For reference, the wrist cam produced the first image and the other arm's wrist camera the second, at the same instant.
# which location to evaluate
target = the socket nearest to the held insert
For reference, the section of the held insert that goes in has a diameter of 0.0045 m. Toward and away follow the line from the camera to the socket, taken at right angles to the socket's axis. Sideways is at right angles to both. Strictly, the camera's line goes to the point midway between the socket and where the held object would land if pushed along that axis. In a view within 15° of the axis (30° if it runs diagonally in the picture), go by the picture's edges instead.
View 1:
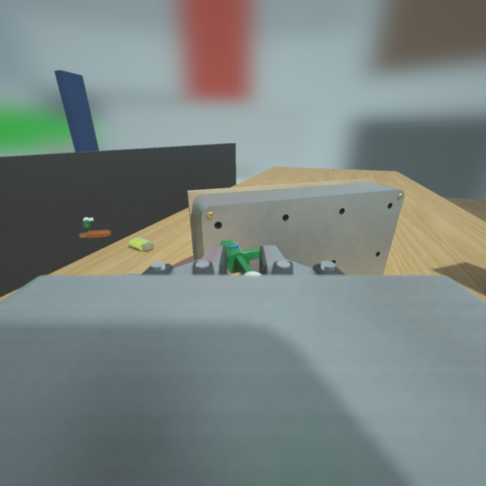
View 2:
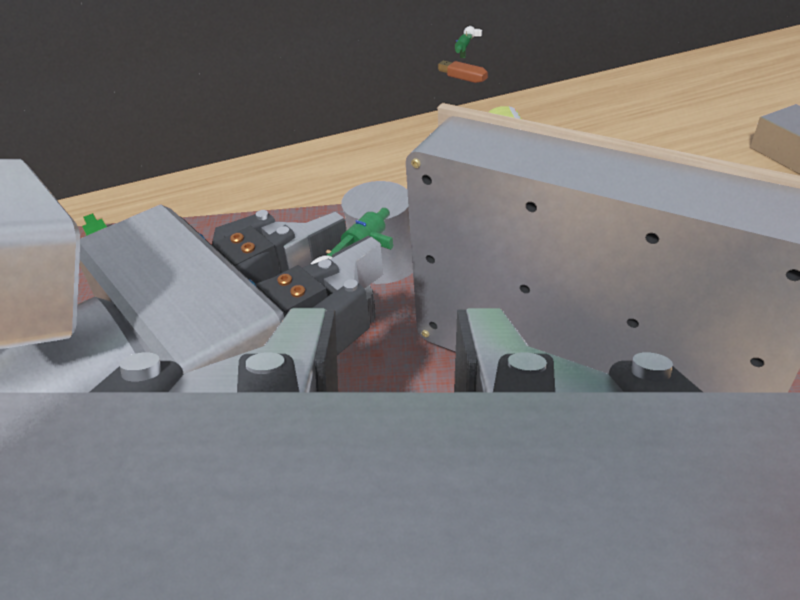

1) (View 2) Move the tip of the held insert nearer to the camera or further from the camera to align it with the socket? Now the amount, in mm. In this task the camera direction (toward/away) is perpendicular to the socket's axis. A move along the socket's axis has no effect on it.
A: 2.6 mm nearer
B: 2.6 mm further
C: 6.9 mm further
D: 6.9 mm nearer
A
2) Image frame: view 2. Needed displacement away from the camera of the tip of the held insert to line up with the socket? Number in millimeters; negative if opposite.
-2.6
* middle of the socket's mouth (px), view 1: (218, 225)
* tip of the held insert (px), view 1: (224, 243)
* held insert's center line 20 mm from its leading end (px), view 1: (235, 259)
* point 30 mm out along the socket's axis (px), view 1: (232, 243)
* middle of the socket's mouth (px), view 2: (426, 179)
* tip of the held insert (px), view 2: (385, 211)
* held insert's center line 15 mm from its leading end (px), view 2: (365, 231)
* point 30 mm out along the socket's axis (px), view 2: (390, 216)
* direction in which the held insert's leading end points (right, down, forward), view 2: [0.52, -0.60, 0.61]
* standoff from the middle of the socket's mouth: 27.5 mm
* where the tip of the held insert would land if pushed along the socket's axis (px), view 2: (419, 178)
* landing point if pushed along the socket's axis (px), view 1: (212, 226)
